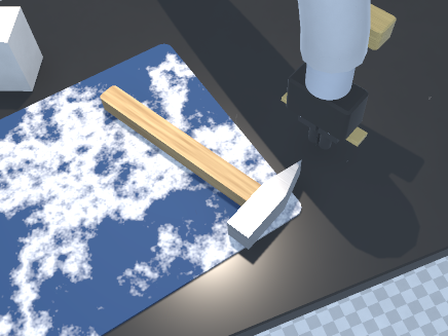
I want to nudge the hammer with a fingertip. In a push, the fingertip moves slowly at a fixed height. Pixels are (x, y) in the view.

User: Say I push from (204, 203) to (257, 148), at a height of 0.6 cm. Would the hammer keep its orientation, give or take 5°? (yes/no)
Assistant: no
